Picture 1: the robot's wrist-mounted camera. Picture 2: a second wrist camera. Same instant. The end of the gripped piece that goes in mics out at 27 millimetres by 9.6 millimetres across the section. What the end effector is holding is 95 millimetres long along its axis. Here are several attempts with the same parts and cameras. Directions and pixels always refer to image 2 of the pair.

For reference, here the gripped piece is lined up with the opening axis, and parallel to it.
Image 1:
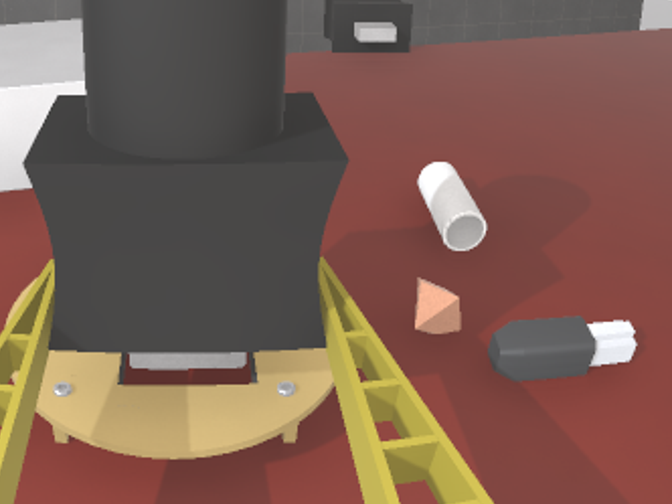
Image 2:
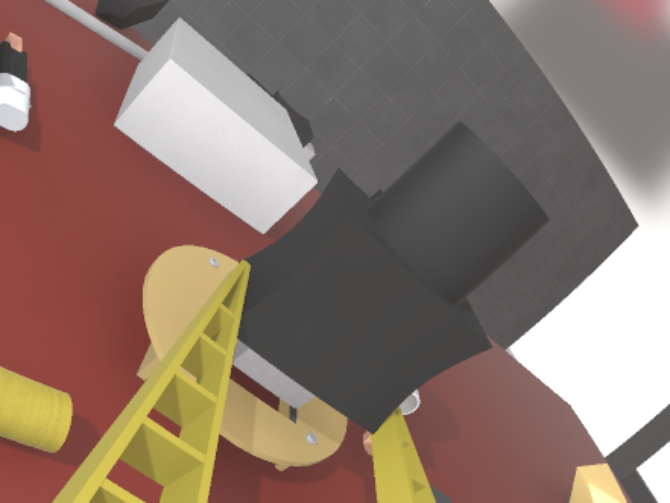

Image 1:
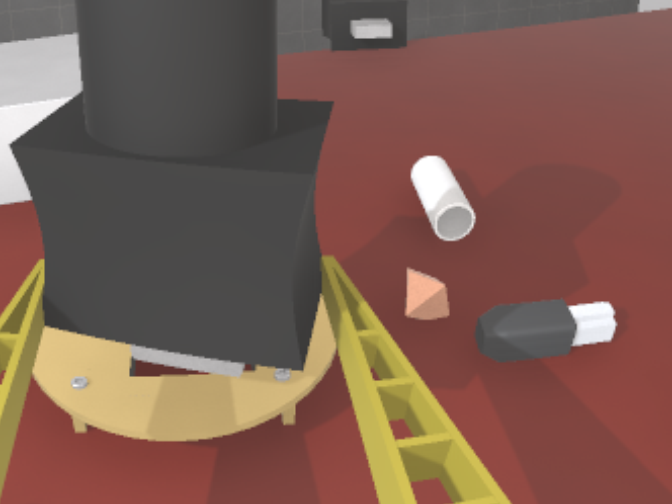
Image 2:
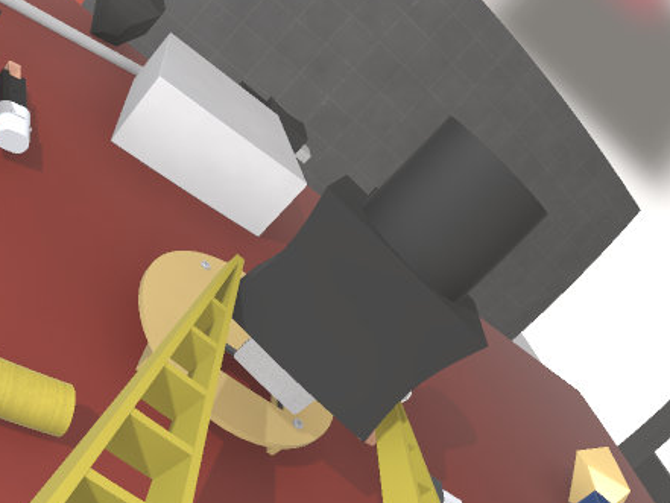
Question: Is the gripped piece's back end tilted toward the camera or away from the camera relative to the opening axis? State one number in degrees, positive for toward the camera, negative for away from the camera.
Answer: -1

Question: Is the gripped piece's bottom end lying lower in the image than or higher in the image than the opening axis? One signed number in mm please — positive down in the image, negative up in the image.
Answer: +6

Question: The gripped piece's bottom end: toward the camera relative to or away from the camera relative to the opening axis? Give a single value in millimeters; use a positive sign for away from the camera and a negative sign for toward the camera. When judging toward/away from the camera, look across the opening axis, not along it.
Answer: -12

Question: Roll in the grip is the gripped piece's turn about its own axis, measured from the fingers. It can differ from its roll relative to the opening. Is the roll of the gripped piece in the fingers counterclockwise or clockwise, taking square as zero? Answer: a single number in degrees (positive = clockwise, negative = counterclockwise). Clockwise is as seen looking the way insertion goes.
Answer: +18

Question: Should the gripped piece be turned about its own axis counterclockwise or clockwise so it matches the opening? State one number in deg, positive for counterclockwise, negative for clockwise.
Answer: +17

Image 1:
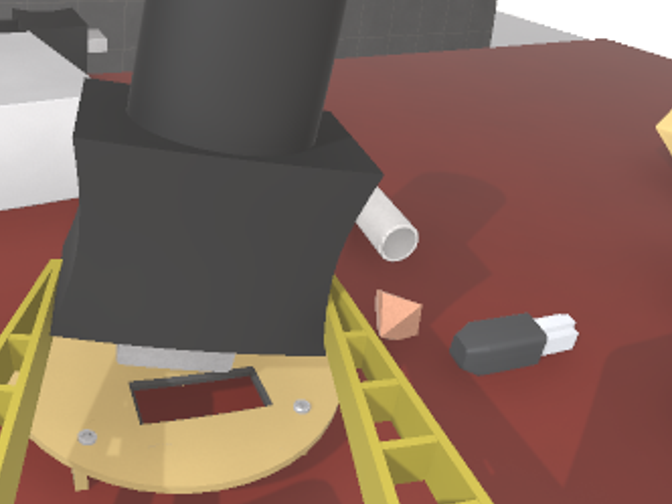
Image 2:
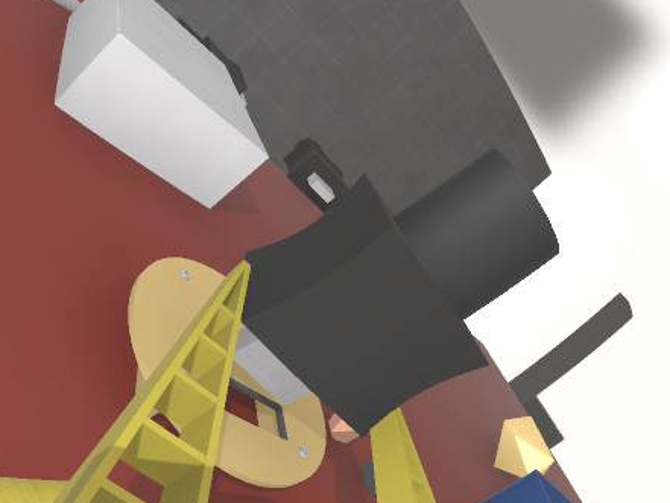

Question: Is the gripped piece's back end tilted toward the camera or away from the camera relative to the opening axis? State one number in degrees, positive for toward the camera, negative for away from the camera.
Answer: -4

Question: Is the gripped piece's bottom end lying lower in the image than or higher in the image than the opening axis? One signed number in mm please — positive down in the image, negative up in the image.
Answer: -8

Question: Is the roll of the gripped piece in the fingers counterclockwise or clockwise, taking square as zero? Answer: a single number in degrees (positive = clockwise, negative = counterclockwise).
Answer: -5

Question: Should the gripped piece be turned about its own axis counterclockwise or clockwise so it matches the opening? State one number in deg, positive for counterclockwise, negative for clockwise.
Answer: +10
